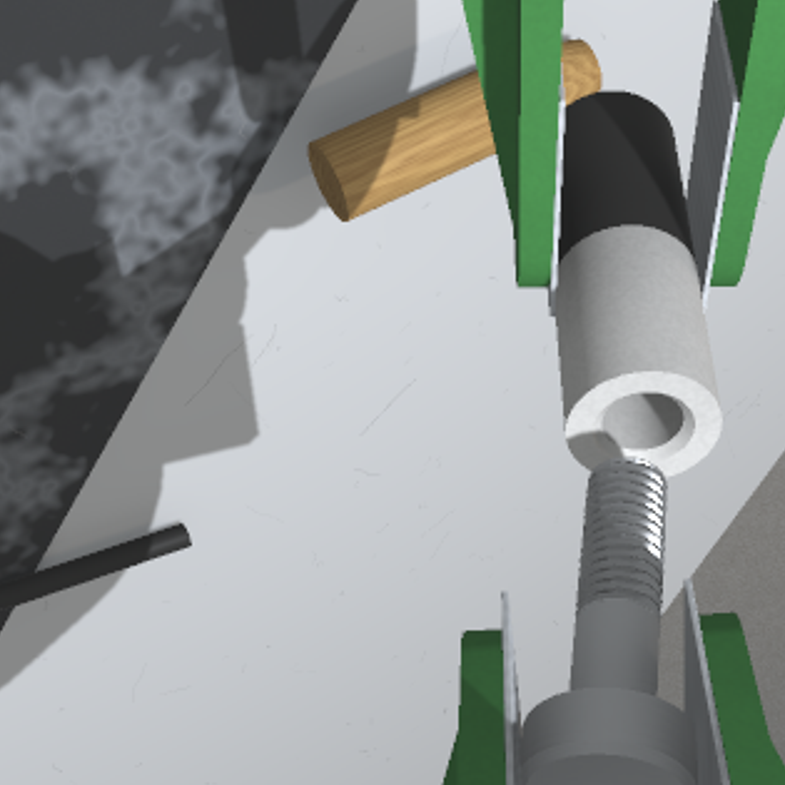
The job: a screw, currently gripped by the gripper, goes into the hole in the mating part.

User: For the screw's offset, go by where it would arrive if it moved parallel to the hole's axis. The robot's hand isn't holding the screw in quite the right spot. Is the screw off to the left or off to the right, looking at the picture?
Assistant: It's off to the left.

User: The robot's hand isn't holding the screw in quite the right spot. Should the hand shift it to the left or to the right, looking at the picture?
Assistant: It should shift it to the right.

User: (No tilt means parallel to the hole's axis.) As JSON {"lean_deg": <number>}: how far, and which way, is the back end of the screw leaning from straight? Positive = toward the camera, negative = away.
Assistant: {"lean_deg": 2}

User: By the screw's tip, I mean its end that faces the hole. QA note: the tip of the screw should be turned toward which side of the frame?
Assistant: Left

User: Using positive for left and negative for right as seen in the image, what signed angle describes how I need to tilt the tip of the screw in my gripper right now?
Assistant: 8°
